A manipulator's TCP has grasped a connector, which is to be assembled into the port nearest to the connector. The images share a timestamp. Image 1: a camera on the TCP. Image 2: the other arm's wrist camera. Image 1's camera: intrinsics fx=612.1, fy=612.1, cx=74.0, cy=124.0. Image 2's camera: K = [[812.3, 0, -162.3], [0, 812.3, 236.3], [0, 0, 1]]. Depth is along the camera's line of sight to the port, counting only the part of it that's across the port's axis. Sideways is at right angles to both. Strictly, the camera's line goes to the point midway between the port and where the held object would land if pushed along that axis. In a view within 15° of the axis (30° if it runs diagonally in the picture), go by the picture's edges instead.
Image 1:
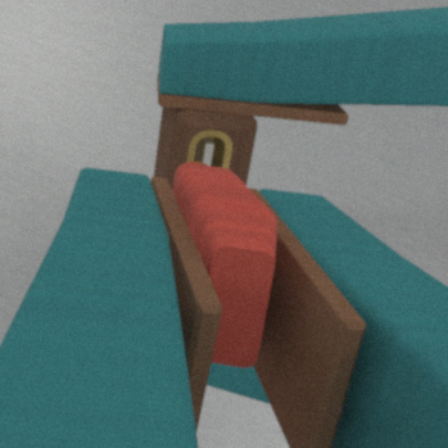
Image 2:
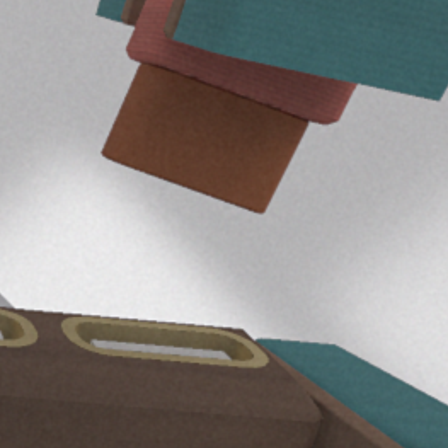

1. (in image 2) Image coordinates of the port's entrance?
x=162, y=341
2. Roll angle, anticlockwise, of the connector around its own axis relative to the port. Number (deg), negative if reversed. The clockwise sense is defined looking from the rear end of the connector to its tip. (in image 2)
-3
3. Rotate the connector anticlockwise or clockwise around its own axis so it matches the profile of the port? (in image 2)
anticlockwise
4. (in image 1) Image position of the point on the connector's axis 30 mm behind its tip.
x=222, y=279
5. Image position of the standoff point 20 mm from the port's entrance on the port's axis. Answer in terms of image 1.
x=232, y=236
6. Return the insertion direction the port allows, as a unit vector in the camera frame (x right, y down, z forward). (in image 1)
[0.01, -0.35, 0.94]
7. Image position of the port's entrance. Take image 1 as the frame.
x=205, y=177
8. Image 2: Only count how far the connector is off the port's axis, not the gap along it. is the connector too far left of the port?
yes
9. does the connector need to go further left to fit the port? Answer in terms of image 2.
no
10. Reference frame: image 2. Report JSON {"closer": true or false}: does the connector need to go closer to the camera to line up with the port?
{"closer": true}
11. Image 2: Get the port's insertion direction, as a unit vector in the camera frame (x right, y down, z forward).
[-0.10, 0.93, 0.34]
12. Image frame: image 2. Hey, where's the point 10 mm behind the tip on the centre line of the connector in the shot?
x=231, y=76
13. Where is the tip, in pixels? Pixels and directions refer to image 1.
x=189, y=208
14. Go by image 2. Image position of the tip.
x=180, y=184
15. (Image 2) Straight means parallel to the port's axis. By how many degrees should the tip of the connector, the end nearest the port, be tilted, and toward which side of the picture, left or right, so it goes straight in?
10° to the right
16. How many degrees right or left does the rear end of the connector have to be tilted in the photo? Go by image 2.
10° left.
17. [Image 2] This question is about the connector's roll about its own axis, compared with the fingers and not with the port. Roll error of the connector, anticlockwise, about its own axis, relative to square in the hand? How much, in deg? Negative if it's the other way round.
-1
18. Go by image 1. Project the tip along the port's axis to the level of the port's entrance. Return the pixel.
x=177, y=173
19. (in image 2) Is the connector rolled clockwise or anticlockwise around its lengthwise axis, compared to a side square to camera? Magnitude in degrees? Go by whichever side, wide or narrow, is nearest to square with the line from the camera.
anticlockwise, 23°
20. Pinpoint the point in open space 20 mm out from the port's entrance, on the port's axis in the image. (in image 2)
x=221, y=118
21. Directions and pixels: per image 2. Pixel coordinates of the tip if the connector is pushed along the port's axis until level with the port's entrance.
x=147, y=316
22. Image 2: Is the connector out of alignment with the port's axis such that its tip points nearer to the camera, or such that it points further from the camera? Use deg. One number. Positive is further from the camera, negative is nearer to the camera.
-10
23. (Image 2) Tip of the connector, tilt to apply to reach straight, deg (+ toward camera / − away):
-10°
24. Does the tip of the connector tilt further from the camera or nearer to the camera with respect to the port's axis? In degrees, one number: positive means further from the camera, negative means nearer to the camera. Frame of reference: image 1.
14
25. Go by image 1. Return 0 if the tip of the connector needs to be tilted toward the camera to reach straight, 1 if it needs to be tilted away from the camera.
0
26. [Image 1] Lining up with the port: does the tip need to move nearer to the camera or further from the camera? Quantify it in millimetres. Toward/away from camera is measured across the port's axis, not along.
further, 2.7 mm
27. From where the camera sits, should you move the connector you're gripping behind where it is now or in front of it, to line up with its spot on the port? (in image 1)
Behind
